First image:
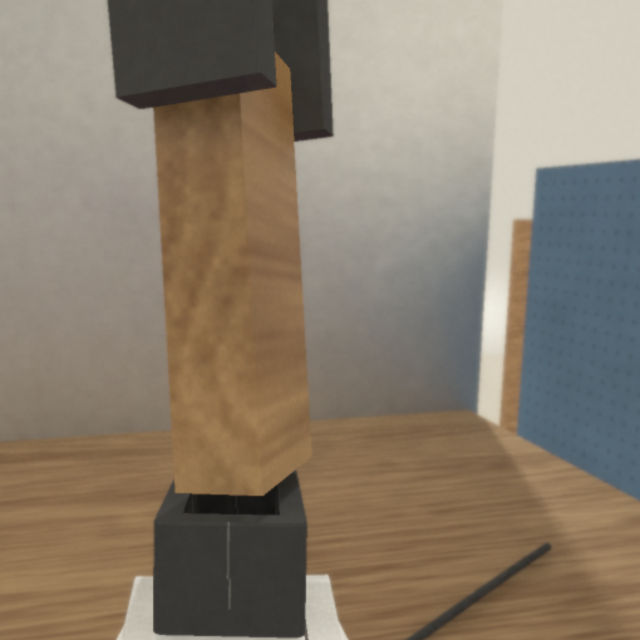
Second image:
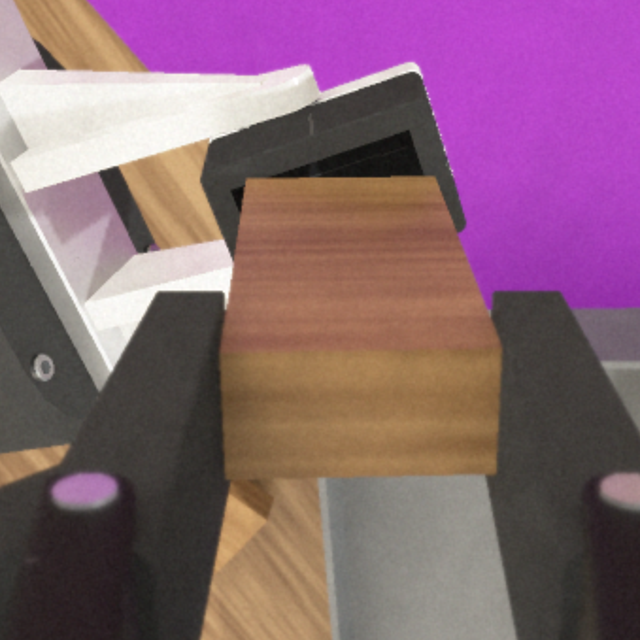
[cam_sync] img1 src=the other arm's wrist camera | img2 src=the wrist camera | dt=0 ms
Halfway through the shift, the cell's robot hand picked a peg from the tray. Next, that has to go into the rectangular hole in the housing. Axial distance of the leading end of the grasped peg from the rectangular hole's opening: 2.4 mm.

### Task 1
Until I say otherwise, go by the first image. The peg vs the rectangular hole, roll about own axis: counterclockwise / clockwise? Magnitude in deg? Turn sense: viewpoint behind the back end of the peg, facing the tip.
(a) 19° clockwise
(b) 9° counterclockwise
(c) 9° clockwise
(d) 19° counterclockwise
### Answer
a
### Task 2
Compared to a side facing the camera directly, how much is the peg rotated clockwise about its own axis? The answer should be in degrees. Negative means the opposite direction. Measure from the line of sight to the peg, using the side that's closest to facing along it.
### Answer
21
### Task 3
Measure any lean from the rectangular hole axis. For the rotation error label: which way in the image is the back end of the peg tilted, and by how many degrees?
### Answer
Left, 4°
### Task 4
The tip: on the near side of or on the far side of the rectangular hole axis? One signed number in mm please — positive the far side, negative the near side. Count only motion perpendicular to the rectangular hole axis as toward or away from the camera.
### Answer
0
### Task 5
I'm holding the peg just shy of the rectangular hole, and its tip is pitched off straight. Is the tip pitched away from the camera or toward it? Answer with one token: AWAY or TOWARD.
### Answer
TOWARD
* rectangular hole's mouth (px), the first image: (234, 487)
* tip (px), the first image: (250, 473)
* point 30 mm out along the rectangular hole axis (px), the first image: (237, 310)
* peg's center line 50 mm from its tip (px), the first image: (233, 178)
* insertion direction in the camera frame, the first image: [-0.02, 1.00, 0.05]
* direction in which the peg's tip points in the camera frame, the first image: [0.06, 1.00, 0.00]
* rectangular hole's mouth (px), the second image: (334, 203)
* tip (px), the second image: (341, 223)
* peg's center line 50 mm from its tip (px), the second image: (353, 339)
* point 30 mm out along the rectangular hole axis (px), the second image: (336, 279)
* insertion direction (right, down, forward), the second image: [-0.03, -0.48, 0.88]
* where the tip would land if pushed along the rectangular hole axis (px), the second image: (340, 217)
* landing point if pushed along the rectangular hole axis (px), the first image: (249, 487)
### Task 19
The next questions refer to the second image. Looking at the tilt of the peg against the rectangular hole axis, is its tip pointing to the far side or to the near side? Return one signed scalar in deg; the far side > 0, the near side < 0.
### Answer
5
